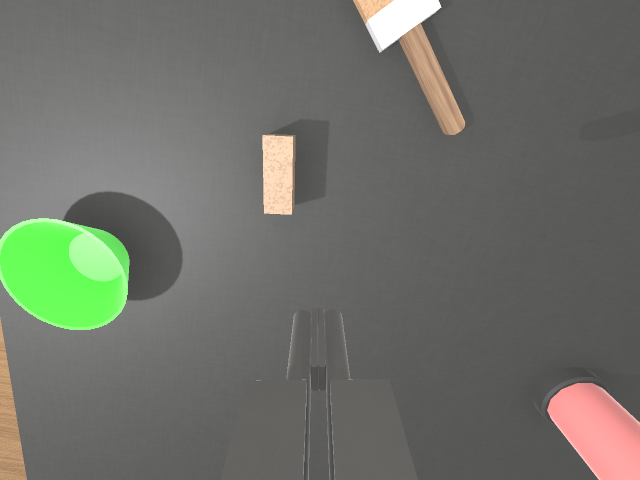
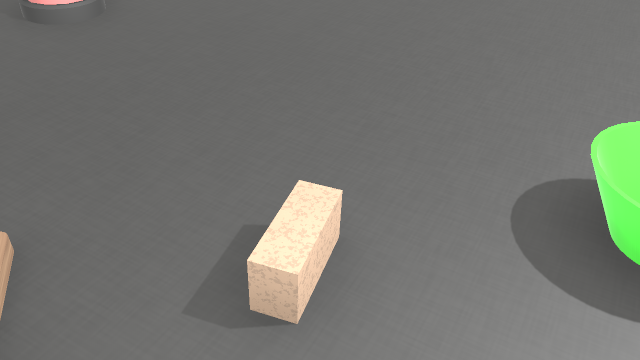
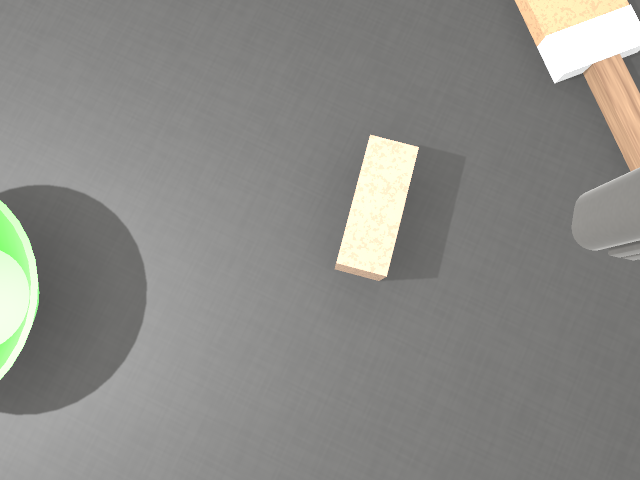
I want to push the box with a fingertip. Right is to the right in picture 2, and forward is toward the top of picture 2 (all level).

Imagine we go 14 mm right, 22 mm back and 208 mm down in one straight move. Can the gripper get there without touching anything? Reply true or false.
false
